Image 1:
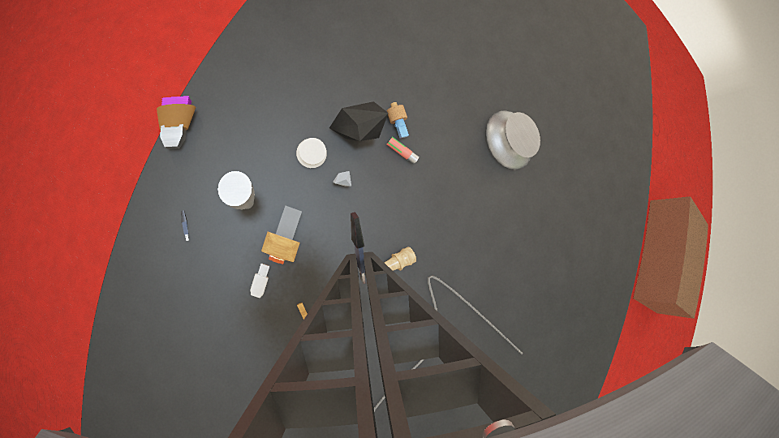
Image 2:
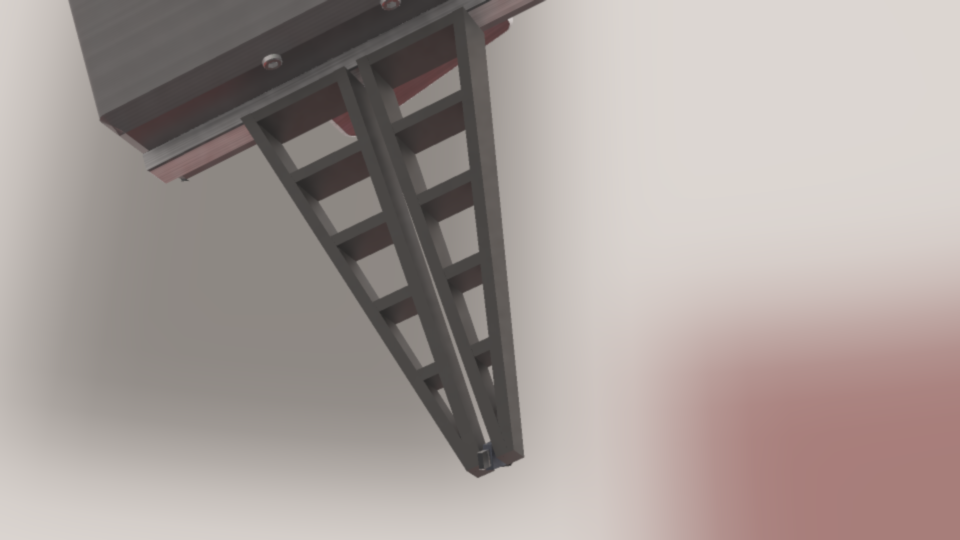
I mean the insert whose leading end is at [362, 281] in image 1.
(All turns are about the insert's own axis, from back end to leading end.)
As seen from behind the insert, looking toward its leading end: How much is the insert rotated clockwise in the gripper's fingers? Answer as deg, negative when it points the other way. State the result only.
-17
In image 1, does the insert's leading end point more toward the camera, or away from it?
away
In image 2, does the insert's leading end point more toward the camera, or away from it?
toward
